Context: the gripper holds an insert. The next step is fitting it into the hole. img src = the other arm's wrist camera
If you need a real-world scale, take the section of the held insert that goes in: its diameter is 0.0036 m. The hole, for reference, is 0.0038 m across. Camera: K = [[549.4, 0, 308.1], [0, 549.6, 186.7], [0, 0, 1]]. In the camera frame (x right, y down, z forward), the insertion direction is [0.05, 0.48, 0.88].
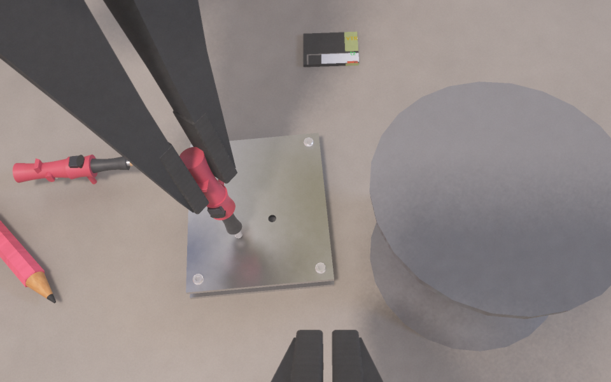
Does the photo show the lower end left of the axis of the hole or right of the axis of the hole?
Left

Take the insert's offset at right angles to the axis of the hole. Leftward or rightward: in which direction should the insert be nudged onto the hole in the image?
Rightward

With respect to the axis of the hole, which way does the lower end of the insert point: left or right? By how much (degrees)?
Right, 6 deg

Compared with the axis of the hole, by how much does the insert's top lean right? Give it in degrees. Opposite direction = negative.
-6

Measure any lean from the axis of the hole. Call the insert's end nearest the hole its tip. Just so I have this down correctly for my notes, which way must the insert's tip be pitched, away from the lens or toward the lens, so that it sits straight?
Away

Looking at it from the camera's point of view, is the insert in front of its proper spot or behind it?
front

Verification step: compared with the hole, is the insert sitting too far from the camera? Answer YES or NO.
NO

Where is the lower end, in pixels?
[238, 234]

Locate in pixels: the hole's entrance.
[272, 218]

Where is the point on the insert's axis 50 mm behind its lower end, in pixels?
[202, 175]

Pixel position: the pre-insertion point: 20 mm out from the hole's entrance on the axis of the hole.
[267, 199]

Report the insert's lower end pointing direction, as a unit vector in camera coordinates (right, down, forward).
[0.18, 0.53, 0.83]

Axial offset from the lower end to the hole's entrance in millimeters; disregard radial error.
2.2 mm

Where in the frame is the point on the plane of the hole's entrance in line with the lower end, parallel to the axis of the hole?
[239, 236]

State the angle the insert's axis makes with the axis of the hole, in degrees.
9 deg
